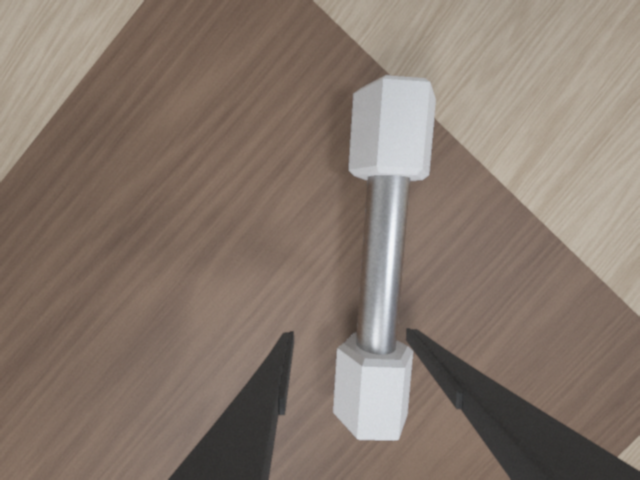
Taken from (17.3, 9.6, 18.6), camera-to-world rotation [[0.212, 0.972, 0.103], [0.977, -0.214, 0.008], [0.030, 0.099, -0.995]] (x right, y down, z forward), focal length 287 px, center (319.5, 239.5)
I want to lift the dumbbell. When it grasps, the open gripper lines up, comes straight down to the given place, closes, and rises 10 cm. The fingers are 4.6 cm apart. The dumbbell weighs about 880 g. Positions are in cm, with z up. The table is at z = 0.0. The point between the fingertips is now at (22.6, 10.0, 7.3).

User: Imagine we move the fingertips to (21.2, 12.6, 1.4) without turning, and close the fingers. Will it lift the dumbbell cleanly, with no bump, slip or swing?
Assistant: Yes.

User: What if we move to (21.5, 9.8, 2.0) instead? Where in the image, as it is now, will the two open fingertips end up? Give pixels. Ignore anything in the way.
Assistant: (291, 281) and (369, 280)

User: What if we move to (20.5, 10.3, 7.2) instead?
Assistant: (288, 285) and (400, 283)

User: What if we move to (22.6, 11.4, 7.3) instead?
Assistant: (327, 329) and (438, 326)

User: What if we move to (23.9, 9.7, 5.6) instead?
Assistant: (295, 349) and (392, 347)
